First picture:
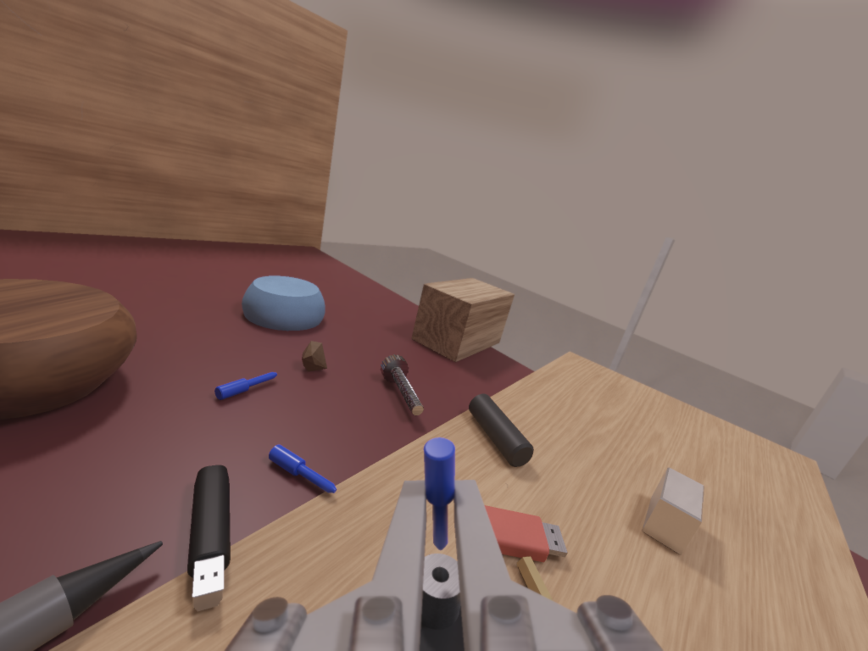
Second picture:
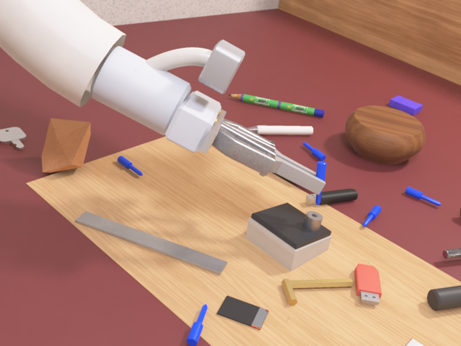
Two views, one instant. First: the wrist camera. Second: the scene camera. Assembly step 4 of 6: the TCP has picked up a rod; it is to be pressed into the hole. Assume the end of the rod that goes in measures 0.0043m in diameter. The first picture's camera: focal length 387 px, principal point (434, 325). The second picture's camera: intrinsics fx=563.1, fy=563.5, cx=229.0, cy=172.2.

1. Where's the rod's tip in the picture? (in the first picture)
(440, 547)

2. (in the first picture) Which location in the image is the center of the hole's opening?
(440, 574)

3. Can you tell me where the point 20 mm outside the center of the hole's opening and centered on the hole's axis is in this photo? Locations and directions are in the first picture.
(449, 518)

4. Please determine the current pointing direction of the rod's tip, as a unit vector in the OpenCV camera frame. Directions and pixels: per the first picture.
[0.02, 0.90, 0.43]

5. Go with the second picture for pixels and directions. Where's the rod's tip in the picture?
(317, 204)

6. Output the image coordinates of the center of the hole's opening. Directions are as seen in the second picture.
(314, 215)

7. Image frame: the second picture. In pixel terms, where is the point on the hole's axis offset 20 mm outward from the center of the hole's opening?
(321, 195)

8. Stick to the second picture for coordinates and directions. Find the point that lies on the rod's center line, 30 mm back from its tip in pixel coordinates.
(321, 170)

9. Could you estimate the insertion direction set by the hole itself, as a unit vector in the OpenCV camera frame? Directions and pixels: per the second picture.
[-0.21, 0.88, 0.43]

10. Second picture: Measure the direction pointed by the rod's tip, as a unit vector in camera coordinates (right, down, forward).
[-0.05, 0.96, 0.29]

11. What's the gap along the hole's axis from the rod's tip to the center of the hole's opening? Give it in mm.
10 mm

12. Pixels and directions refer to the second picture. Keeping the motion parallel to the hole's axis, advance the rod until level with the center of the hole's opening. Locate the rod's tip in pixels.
(314, 214)

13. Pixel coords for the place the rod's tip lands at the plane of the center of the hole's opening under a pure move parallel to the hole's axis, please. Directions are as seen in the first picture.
(436, 574)

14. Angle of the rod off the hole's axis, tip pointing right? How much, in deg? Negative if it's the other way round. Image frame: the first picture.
+6

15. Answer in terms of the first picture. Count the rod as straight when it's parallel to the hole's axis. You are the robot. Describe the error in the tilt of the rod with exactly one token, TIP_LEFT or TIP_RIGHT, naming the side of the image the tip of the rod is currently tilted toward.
TIP_RIGHT

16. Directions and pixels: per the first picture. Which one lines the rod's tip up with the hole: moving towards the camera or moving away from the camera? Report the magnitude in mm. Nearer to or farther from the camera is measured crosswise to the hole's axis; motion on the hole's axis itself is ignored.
0 mm

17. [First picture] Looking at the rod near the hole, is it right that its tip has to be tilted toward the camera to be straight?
Yes

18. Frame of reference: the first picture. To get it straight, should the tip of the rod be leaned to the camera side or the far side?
Lean it 11° to the camera side.

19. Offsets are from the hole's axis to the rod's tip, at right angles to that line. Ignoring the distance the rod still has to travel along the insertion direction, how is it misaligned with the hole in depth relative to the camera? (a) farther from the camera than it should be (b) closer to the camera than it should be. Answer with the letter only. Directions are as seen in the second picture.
a

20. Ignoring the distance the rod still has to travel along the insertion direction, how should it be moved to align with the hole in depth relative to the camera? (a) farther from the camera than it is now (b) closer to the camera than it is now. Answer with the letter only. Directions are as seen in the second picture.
b
